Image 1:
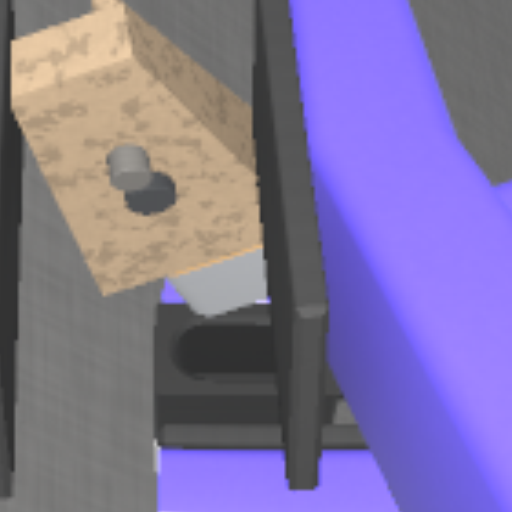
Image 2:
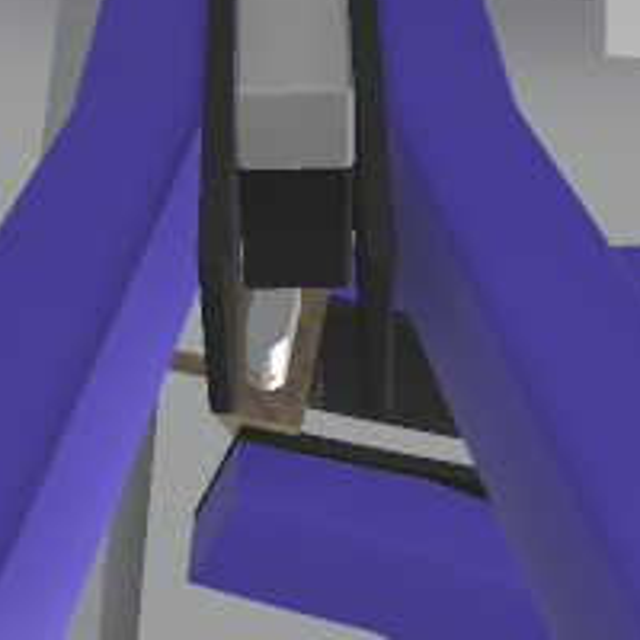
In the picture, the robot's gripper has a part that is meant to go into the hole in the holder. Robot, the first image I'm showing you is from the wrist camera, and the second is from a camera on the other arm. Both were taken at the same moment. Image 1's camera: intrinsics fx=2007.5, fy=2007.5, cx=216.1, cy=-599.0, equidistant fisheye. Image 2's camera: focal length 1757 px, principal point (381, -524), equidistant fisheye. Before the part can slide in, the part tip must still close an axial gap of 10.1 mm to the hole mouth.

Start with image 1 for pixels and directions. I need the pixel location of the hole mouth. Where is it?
(246, 348)

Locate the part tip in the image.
(251, 284)

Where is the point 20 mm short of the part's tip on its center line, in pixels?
(168, 181)

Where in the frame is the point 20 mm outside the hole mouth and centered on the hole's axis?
(253, 259)

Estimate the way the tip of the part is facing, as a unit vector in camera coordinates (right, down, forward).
[0.34, 0.74, 0.59]

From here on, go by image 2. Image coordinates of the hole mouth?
(296, 220)

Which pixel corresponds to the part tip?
(275, 293)

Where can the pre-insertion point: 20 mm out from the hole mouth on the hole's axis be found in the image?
(299, 356)

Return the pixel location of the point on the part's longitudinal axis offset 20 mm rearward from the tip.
(272, 357)

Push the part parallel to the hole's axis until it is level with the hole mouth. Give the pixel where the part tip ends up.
(272, 220)

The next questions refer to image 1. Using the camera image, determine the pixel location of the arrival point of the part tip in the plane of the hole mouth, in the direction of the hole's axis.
(247, 328)

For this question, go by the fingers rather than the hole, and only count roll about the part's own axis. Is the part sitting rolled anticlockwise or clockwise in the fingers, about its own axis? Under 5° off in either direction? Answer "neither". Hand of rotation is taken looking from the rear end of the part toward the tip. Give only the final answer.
Anticlockwise

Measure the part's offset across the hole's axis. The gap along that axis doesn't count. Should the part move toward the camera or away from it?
toward

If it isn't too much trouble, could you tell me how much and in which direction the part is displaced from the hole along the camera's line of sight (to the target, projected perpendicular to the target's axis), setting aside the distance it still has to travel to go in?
2 mm away from the camera

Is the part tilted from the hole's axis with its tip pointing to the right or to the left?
Right

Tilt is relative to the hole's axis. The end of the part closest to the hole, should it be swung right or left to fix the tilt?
It should be swung left.

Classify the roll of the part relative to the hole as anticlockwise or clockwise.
Anticlockwise
